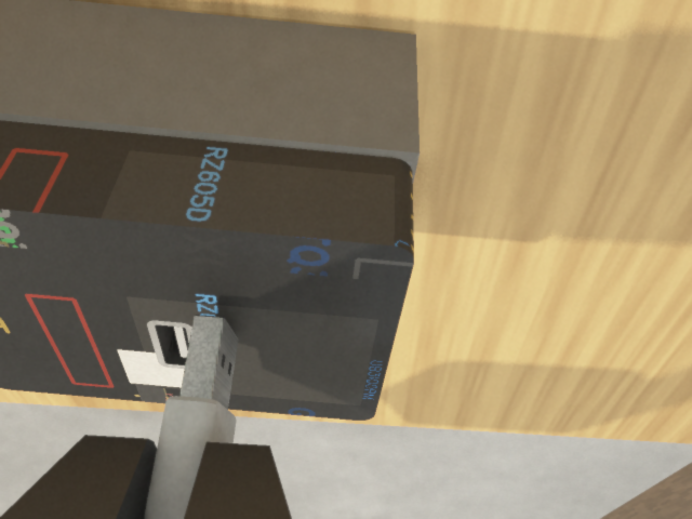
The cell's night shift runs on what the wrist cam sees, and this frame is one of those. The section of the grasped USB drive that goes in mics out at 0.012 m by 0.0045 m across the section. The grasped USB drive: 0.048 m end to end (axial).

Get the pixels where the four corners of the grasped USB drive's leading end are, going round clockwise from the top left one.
(193, 314), (224, 316), (239, 338), (211, 336)
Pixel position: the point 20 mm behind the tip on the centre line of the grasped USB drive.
(195, 465)
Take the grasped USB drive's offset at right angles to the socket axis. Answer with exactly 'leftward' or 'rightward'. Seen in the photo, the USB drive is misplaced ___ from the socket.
rightward
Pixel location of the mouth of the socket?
(175, 346)
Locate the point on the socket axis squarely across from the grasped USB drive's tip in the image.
(172, 356)
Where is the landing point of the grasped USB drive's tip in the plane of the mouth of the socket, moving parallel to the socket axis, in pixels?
(219, 316)
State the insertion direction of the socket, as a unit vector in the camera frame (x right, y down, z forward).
[0.06, -0.76, 0.65]
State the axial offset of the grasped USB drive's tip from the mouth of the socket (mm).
1.9 mm
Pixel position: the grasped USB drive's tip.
(217, 326)
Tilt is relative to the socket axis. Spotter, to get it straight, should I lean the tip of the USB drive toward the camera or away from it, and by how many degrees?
Away from the camera, 17°
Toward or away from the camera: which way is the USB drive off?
Toward the camera
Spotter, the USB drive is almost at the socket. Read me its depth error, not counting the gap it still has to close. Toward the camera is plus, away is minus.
+11.8 mm
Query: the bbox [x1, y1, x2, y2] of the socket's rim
[154, 324, 194, 366]
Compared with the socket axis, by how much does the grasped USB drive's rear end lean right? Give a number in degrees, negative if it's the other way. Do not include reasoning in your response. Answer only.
4
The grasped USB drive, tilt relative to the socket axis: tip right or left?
Left
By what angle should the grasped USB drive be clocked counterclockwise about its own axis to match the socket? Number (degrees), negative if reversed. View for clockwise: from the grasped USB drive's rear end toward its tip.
-4
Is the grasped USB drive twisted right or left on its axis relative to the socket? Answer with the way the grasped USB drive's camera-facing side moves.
Left
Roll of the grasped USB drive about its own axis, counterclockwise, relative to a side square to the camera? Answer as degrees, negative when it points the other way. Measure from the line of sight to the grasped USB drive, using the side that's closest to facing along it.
14
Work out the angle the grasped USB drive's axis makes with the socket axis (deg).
17°
